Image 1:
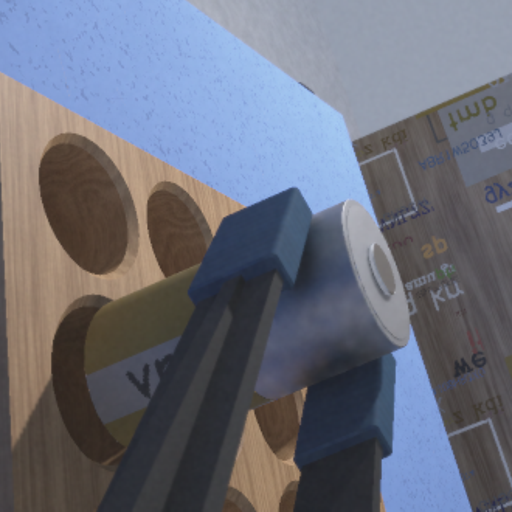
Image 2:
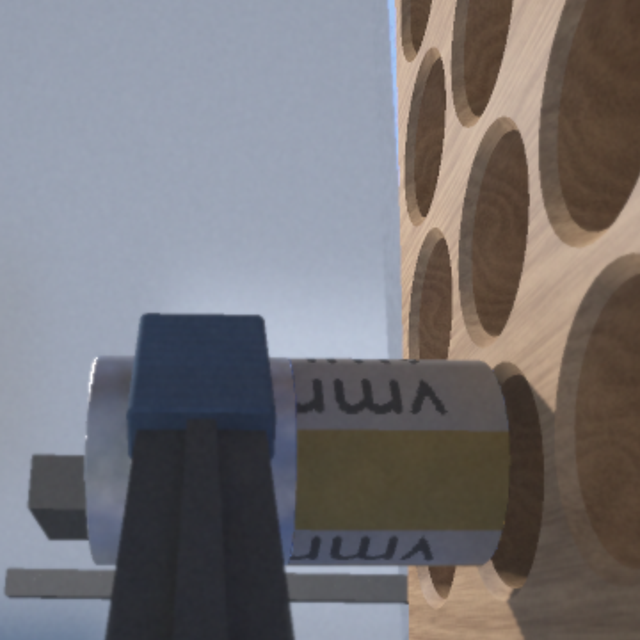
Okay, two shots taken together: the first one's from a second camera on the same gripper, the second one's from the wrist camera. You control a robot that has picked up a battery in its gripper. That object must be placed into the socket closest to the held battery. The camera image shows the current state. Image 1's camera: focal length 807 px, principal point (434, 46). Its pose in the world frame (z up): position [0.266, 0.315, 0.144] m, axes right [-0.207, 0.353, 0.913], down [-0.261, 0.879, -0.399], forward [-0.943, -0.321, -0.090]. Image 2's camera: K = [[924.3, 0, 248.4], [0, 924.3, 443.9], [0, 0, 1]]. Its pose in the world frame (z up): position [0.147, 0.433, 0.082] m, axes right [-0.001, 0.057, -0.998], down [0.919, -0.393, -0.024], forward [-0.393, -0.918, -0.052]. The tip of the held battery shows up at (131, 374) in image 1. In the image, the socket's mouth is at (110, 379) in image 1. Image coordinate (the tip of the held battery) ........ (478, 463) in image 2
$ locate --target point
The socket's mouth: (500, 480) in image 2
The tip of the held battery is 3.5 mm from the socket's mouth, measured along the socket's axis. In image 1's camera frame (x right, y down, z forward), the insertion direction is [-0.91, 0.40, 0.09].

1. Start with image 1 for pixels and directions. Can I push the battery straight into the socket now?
Not yet. Shift the battery 0.8 mm toward the top of the picture and 2.7 mm to the near side. Then slide it straight in.
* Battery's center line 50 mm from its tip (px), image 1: (333, 289)
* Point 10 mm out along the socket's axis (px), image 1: (150, 362)
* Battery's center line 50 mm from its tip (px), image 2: (166, 460)
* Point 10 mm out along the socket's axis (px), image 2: (438, 479)
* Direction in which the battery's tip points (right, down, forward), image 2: [1.00, 0.01, 0.05]
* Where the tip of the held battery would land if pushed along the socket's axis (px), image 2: (499, 463)
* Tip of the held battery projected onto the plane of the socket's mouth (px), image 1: (118, 379)
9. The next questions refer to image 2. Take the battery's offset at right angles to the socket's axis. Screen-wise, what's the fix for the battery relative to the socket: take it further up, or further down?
Take it further down on the screen.
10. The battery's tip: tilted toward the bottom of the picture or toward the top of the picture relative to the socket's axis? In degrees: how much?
Up, 1 degree
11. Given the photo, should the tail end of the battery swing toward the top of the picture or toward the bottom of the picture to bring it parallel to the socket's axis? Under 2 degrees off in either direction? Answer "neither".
neither
